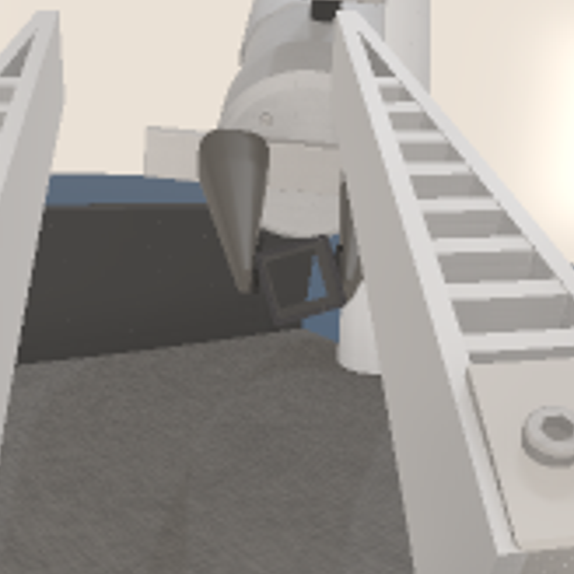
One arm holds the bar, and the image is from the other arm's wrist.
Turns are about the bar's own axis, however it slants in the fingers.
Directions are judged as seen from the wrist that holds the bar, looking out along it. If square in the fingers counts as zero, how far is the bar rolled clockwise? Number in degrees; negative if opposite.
+22

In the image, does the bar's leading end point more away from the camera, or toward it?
Toward

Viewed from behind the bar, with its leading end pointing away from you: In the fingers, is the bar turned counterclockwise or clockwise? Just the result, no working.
Clockwise

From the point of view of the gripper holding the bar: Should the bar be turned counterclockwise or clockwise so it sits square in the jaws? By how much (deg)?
Counterclockwise, 22 deg

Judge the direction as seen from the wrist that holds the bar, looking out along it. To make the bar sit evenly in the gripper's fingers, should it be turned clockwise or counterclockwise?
Counterclockwise
